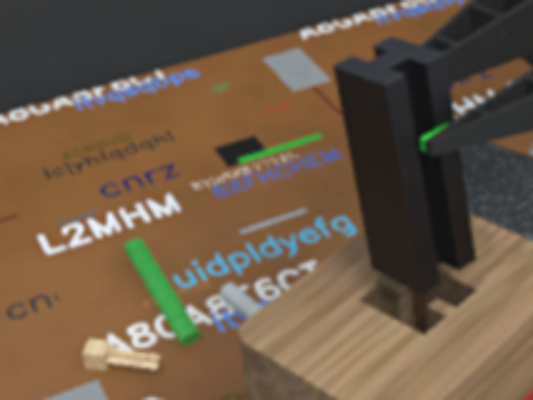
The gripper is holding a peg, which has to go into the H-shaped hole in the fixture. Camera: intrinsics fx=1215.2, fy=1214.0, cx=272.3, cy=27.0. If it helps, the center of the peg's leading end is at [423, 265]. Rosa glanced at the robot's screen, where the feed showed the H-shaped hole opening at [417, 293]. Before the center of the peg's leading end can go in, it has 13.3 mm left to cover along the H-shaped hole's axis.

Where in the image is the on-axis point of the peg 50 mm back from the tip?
[407, 168]

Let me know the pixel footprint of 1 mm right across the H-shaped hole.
2.2

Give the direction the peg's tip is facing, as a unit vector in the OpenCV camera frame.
[0.19, 0.91, 0.38]

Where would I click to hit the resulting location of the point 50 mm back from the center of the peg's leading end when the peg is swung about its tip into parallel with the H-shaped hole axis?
[419, 171]

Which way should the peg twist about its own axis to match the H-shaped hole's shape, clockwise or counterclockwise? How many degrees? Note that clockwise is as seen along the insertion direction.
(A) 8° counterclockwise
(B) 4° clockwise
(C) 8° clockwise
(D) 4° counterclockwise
A

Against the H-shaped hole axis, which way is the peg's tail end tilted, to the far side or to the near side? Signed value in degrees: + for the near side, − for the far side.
-4

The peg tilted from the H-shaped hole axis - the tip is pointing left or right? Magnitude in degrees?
right, 6°

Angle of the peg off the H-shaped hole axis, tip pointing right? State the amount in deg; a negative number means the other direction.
+6
